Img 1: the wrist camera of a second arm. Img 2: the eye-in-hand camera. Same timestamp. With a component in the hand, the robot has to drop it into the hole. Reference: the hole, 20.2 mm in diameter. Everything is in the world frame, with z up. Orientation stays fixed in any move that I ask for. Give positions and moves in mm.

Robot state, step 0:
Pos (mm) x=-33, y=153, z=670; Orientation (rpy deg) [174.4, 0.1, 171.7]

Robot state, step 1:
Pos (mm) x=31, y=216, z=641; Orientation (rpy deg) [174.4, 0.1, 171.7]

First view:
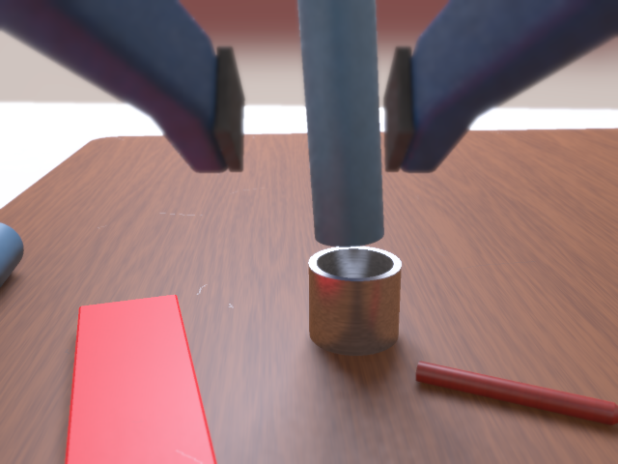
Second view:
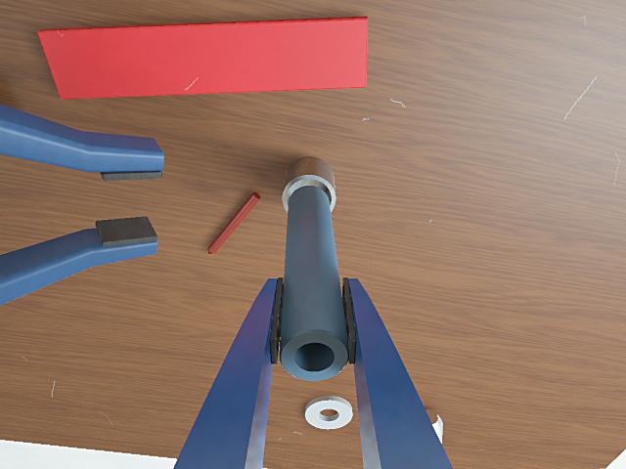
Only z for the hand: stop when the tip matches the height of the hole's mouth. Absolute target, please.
x=31, y=216, z=633
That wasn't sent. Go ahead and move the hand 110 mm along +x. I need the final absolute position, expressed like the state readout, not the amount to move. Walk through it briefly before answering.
Now at x=31, y=216, z=641
Move by x=110, y=0, z=0
x: 31 + 110 = 141
y: 216 + 0 = 216
z: 641 + 0 = 641
Answer: x=141, y=216, z=641
